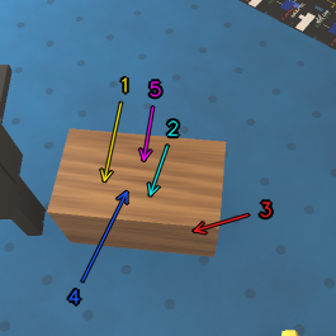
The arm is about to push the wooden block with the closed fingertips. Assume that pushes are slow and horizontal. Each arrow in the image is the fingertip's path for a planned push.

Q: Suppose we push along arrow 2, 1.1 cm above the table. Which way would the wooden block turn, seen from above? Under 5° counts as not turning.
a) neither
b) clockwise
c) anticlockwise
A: a
